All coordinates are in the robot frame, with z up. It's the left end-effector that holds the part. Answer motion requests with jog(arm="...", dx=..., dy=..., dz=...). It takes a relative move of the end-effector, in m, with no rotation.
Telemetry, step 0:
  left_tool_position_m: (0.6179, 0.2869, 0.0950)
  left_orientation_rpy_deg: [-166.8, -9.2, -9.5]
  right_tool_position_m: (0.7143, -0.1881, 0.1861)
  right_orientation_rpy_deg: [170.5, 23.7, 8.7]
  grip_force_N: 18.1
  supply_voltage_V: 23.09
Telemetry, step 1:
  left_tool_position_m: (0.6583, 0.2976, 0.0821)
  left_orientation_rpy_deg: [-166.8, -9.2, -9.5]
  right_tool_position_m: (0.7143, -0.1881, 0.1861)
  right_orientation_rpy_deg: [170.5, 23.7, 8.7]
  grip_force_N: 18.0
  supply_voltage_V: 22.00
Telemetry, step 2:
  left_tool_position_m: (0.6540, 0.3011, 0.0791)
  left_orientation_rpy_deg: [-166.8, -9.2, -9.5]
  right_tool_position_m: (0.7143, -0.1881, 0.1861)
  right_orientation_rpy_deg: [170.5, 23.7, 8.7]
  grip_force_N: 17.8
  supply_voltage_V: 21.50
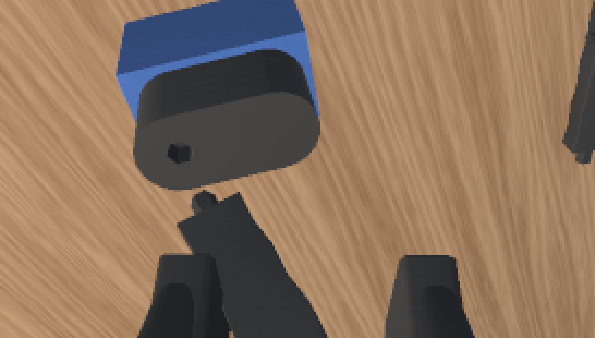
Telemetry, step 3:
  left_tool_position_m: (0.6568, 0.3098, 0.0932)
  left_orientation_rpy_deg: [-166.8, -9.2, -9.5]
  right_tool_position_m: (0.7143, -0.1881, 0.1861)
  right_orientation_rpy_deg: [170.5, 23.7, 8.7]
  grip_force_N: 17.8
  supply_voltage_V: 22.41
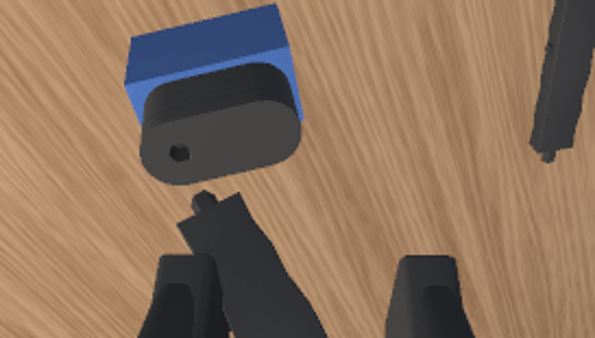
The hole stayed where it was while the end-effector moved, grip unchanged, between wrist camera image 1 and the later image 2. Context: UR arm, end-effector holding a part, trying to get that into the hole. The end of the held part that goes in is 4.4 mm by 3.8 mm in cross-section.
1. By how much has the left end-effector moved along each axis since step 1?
(-0.0015, 0.0122, 0.0111)
